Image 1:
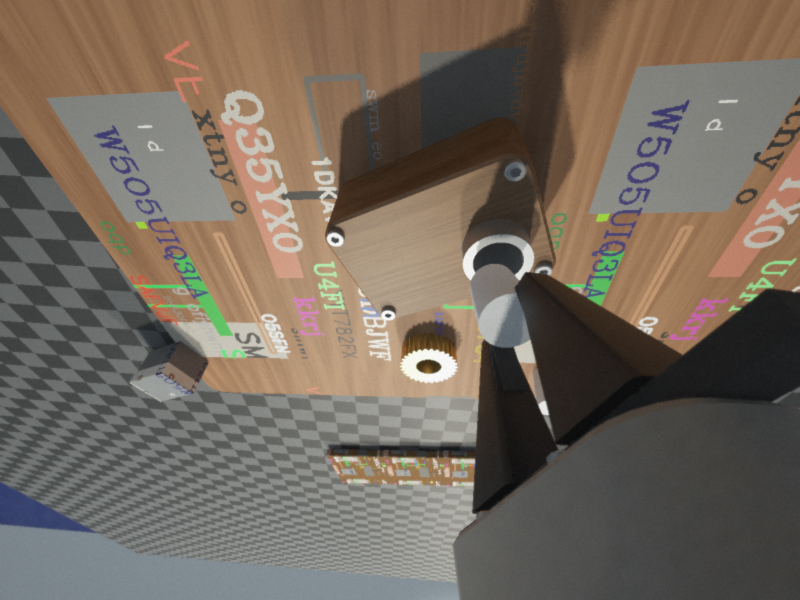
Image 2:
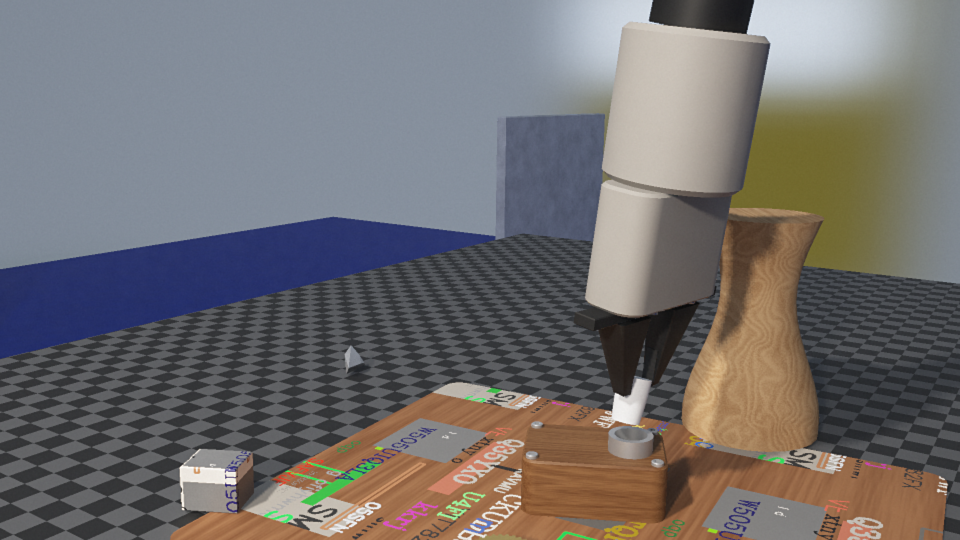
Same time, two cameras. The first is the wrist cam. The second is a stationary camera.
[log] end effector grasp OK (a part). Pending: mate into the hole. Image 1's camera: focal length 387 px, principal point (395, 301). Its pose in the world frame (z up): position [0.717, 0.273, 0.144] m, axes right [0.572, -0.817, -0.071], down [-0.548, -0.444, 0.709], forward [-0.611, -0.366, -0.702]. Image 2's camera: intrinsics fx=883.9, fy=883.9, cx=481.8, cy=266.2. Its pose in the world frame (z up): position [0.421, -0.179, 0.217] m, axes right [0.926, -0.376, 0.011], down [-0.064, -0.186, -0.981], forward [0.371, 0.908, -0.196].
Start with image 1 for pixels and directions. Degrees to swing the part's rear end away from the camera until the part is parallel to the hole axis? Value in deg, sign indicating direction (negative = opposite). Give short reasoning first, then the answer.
Leading end at (492, 284)
20 mm back along its center line: (507, 314)
If it were straight, that would be at (499, 329)
The difference has a component of 11.5 px closer to the camera
At about 2.24 px/mm, that's 11.5 / 2.24 = 5.1 mm
Its rear end leans asin(5.1 / 20) = 15° that way, so its leading end points farther from the camera
So: 15
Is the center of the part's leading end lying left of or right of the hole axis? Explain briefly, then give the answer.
Leading end at (492, 284), hole at (497, 262)
Gap along the axis ≈ 7.7 mm
Pushed straight in, it lands at (489, 269)
Its miss has a component of 9.1 px left
Scale that way ≈ 2.99 px/mm
Offset = 9.1 / 2.99 = 3.0 mm
So: left
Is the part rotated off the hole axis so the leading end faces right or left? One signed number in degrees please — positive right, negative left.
-8
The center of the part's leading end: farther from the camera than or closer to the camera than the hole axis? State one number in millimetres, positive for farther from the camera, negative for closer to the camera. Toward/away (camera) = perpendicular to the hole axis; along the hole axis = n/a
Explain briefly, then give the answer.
Image 1: leading end at (492, 284), hole at (497, 262)
Image 2: leading end at (625, 421), hole at (630, 434)
Let g be the gap along the axis, d the offset away from image 1's camera, and s the offset to the right in image 1
s ≈ -3.0 mm
In image 1 it looks 6.7 mm out along the axis: 0.65 g + 0.76 d + 0.01 s = 6.7
In image 2 it looks 6.5 mm out along the axis: 0.93 g - 0.37 d - 0.03 s = 6.5
Solving: g = 7.8 mm, d = 2.2 mm
So: 2.2
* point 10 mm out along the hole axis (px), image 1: (501, 282)
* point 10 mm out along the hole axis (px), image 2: (631, 416)
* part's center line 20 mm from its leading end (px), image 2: (633, 384)
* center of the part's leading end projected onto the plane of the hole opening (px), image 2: (624, 435)
